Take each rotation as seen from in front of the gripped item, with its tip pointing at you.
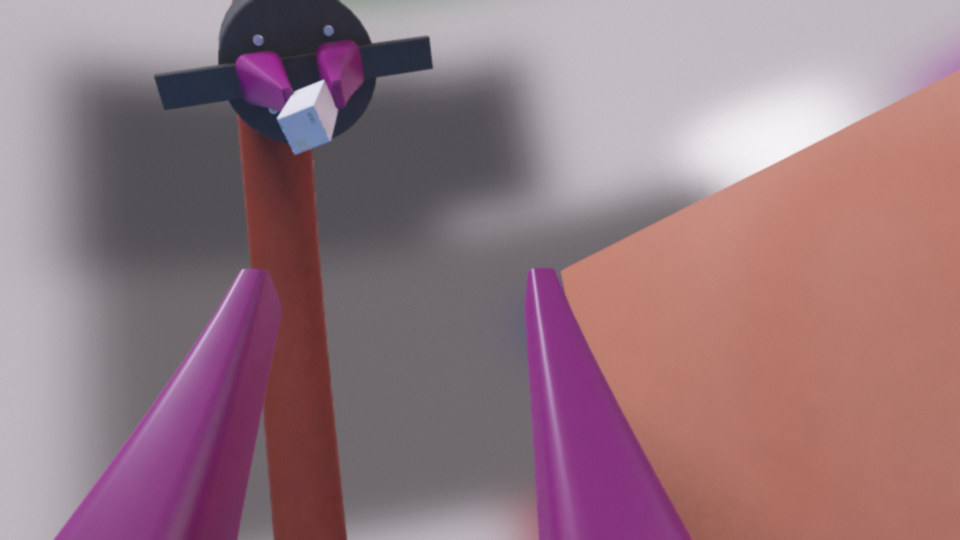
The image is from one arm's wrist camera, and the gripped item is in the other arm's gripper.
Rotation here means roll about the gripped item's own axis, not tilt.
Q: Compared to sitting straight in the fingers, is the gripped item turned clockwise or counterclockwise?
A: counterclockwise
